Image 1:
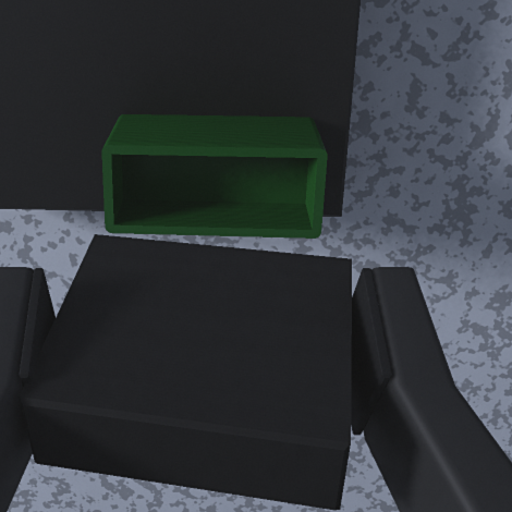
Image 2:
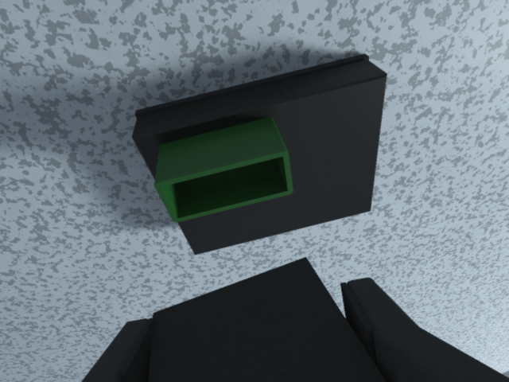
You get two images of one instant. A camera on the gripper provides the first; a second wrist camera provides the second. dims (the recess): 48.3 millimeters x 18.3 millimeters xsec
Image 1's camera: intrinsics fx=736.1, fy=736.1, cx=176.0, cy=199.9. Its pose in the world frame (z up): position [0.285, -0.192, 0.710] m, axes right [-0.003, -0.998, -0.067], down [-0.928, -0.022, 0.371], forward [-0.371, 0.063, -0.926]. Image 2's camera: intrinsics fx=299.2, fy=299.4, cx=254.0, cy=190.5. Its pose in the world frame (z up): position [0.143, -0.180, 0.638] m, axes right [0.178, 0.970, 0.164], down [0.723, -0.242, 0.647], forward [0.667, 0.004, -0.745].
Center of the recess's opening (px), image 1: [212, 192]
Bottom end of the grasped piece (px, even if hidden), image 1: [219, 275]
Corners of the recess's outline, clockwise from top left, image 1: [111, 154], [317, 158], [312, 229], [114, 225]
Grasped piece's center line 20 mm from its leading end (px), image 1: [201, 358]
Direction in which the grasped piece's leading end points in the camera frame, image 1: [0.19, -0.57, 0.80]
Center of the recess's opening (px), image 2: [227, 188]
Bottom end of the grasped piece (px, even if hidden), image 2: [237, 299]
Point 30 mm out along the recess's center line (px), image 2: [236, 247]
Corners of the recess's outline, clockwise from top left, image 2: [160, 186], [283, 156], [288, 190], [177, 218]
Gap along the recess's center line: 47.0 mm
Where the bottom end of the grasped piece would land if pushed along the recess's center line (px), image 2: [223, 194]
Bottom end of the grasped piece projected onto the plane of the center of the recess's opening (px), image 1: [222, 183]

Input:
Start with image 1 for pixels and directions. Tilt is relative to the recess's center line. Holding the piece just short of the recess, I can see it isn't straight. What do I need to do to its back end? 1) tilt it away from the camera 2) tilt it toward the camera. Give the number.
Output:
2

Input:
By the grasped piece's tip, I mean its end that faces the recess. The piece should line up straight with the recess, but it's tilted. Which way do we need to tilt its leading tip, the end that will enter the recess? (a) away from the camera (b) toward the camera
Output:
a

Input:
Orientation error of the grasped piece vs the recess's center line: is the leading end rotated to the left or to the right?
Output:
Right

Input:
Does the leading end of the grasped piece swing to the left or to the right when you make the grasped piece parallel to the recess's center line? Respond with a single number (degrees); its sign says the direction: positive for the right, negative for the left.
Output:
-7.2

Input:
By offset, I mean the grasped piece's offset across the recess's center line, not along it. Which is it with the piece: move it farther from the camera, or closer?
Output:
Move it farther from the camera, 2.3 mm.

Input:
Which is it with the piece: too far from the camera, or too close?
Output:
Too close to the camera, 2.3 mm.

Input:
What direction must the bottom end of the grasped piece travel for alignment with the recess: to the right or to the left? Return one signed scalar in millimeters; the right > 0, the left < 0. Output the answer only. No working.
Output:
-2.2
